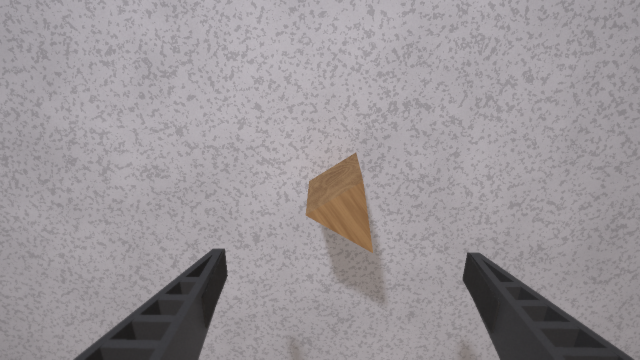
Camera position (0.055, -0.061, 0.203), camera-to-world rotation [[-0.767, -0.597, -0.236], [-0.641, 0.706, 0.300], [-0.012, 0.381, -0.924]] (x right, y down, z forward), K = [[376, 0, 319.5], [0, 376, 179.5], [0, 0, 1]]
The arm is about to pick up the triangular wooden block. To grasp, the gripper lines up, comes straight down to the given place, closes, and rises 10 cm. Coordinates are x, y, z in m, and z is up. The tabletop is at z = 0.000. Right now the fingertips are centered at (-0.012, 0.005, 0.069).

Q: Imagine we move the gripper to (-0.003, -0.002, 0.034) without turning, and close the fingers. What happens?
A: It's held firmly, and lifts cleanly.

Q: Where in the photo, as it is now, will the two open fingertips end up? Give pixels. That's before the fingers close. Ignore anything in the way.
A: (236, 203) and (439, 205)
